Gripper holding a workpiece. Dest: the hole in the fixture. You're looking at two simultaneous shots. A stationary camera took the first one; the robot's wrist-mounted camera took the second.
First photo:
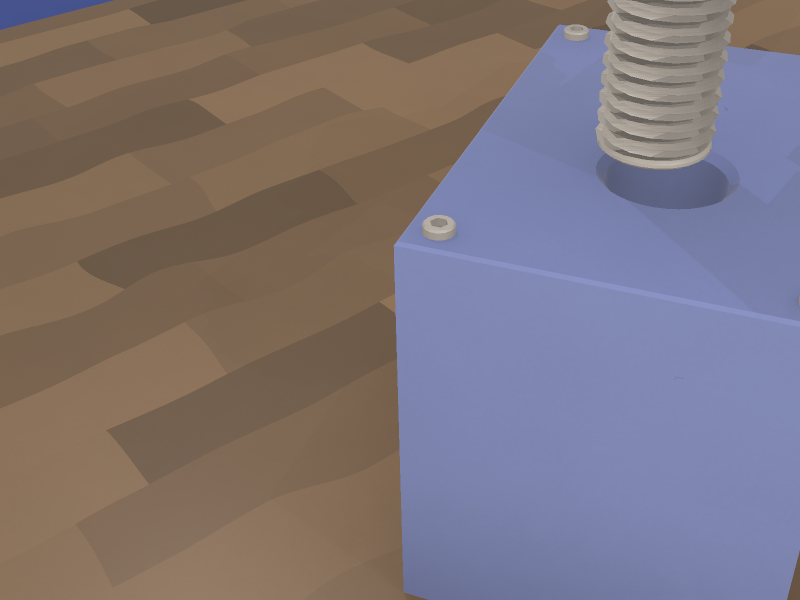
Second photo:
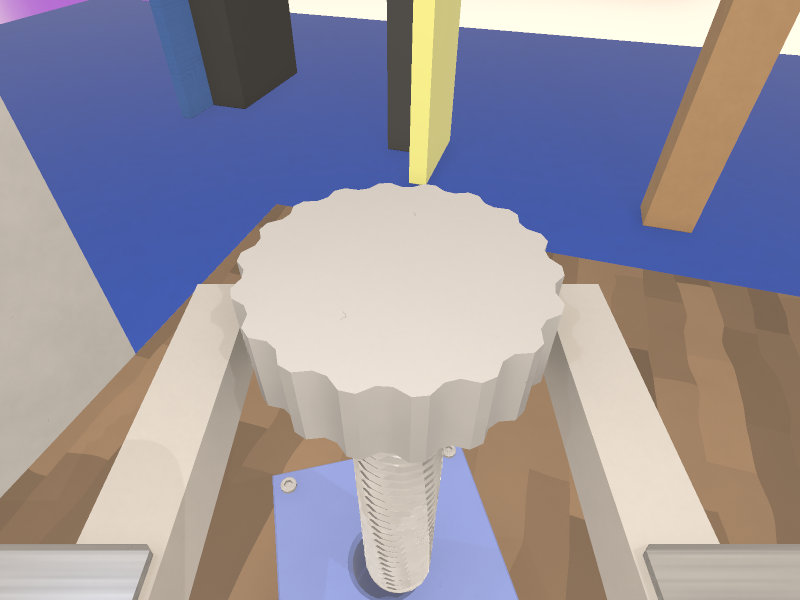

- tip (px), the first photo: (653, 144)
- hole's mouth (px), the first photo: (667, 173)
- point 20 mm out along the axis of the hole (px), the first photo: (681, 63)
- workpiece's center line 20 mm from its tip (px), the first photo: (667, 32)
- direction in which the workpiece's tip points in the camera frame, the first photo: [0.01, 0.82, 0.58]
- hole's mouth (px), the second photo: (386, 559)
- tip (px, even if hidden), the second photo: (398, 558)
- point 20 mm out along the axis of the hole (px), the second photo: (386, 532)
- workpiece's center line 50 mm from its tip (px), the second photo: (398, 475)
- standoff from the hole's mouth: 4.0 mm
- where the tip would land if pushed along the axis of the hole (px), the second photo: (398, 563)
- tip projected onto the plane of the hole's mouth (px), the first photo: (650, 165)
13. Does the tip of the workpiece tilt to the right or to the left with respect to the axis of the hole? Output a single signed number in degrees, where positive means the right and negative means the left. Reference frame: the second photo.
0
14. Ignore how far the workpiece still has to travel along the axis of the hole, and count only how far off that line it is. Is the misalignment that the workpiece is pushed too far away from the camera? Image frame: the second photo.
No
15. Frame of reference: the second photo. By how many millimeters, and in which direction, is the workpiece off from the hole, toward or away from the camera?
1.1 mm toward the camera
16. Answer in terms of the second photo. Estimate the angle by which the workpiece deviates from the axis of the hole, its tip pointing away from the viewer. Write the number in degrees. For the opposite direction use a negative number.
0
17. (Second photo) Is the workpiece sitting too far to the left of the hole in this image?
No
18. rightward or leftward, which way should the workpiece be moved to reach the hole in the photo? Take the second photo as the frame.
leftward
